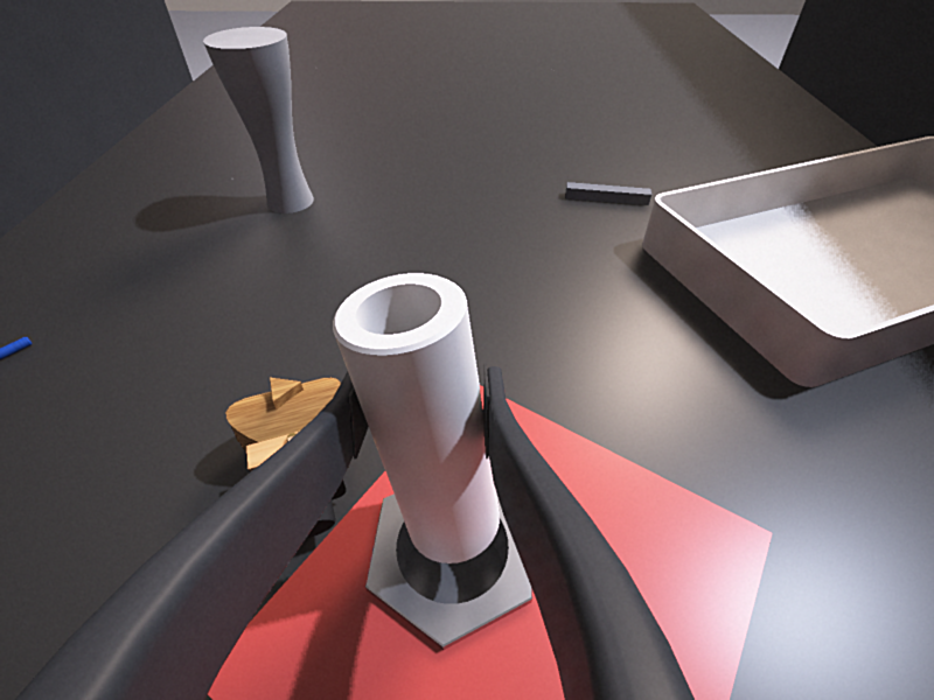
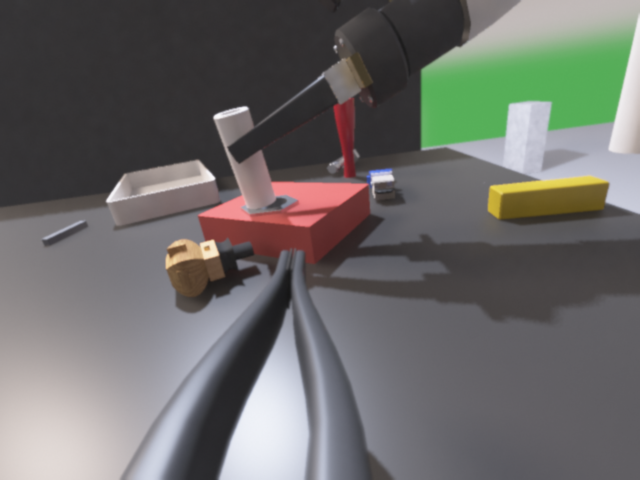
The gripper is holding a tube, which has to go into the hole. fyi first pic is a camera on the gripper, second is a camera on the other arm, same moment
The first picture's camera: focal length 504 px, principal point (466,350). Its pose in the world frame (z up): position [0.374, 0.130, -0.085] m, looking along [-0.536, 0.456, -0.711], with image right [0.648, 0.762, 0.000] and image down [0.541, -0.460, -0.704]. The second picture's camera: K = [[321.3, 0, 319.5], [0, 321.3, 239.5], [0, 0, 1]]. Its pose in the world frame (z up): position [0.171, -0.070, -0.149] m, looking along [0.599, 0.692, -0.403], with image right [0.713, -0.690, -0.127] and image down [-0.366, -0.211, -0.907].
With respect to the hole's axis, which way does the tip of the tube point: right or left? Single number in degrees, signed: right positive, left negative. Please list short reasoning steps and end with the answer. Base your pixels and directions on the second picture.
Tip at (261,201)
50 mm back along its center line: (242,146)
If it were straight, that would be at (249,144)
The difference has a component of 6.9 px left
At about 1.24 px/mm, that's 6.9 / 1.24 = 5.6 mm
Its tail end leans asin(5.6 / 50) = 6° that way, so its tip points right
=> 6
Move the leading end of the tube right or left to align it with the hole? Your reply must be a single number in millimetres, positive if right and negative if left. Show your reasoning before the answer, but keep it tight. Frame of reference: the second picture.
Tip at (261,201), hole at (269,203)
Gap along the axis ≈ 2.3 mm
Pushed straight in, it lands at (261,204)
Its miss has a component of 7.3 px left
Scale that way ≈ 1.13 px/mm
Offset = 7.3 / 1.13 = 6.5 mm
=> 6.5
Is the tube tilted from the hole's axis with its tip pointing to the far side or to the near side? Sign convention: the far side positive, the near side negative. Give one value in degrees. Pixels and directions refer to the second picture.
6
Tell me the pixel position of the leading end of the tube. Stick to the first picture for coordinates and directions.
(453,519)
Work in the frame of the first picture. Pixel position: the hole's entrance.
(452,544)
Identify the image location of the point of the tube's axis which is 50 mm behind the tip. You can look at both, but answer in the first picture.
(423,401)
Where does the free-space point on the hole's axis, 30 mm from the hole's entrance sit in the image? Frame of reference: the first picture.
(450,492)
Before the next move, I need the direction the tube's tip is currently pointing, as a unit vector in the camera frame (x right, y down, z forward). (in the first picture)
[0.13, 0.76, 0.64]
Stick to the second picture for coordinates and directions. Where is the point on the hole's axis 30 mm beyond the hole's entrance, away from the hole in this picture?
(262,169)
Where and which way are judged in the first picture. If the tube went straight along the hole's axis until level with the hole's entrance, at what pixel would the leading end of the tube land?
(453,522)
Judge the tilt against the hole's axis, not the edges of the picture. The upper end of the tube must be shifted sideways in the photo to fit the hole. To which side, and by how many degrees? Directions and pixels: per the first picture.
Right, 7°
